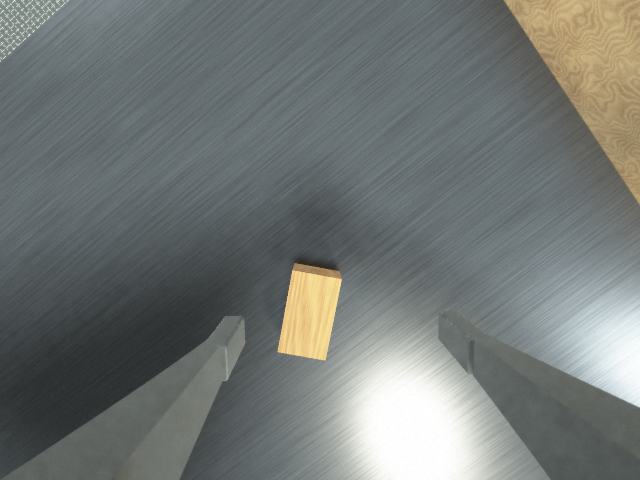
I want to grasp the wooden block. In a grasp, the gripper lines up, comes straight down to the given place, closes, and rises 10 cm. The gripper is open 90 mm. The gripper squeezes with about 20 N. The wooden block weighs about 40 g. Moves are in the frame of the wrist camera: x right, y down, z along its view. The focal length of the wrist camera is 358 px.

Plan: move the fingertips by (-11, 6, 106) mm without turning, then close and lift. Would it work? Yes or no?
Yes

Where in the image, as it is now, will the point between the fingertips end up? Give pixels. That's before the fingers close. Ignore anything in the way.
(318, 300)
